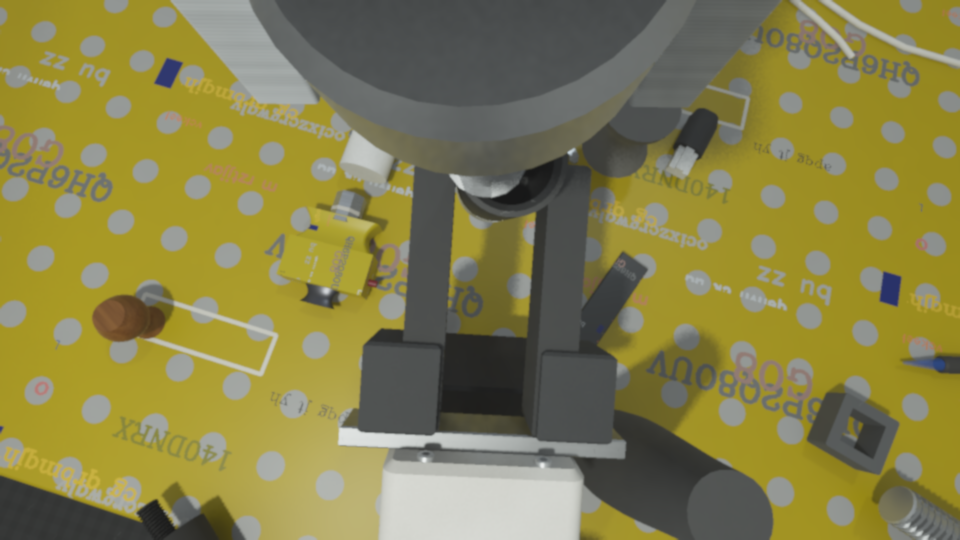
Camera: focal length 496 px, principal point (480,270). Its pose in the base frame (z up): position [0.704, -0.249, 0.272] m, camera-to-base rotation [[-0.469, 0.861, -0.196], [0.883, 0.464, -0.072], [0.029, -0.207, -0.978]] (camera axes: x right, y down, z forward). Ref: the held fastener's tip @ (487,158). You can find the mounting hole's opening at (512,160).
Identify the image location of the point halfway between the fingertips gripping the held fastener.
(475,42)
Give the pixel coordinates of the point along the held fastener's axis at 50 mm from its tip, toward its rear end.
(482,73)
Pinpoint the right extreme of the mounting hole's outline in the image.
(555,161)
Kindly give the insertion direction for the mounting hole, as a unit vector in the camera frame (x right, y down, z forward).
[-0.05, -0.08, 1.00]
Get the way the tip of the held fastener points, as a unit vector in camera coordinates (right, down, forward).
[0.03, 0.02, 1.00]
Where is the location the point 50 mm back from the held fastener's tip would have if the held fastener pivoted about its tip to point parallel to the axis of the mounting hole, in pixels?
(508,107)
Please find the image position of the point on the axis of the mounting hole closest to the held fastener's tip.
(512,159)
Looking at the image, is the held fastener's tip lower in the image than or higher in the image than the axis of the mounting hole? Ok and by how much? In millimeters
Higher, 0.3 mm
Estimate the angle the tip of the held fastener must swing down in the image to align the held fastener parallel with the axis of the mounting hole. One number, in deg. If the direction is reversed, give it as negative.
-6
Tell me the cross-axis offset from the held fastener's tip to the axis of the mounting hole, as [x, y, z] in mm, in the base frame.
[-2.8, 5.6, -0.2]
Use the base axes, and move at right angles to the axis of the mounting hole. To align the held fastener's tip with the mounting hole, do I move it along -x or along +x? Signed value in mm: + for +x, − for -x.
-2.8
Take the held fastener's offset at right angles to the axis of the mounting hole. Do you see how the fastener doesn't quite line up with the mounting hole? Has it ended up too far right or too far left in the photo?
It's ended up too far left.
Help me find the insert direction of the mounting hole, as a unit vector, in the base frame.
[-0.24, -0.15, -0.96]
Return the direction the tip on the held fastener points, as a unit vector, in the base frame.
[-0.19, -0.04, -0.98]
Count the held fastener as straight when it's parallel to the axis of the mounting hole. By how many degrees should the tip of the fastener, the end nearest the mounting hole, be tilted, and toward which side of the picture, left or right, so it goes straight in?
4° to the left
